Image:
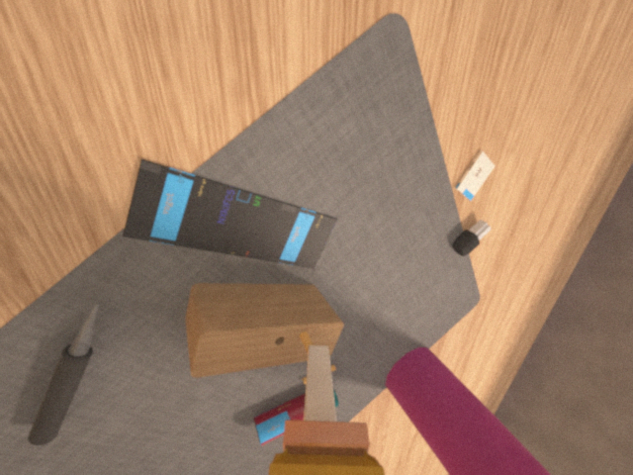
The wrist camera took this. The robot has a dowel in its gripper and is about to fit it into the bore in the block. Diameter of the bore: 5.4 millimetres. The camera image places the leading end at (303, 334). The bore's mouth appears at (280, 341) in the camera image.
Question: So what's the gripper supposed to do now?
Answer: Tilt the dowel's tail end 4° toward the camera, pivoting on its leading end. Shift the dowel 12.4 mm left and 4.2 mm toward the camera. Then push it straight in.
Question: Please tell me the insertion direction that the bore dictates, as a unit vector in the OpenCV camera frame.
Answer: [-0.43, -0.44, 0.79]
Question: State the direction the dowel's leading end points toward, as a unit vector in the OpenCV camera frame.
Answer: [-0.43, -0.51, 0.75]
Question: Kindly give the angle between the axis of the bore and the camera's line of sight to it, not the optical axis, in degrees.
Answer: 51
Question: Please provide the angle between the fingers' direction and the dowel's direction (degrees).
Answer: 26
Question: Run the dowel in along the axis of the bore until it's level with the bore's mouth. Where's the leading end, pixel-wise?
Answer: (302, 333)
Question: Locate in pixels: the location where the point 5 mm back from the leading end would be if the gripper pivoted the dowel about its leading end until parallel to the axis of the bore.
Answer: (306, 340)
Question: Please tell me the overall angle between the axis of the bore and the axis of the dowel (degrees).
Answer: 5
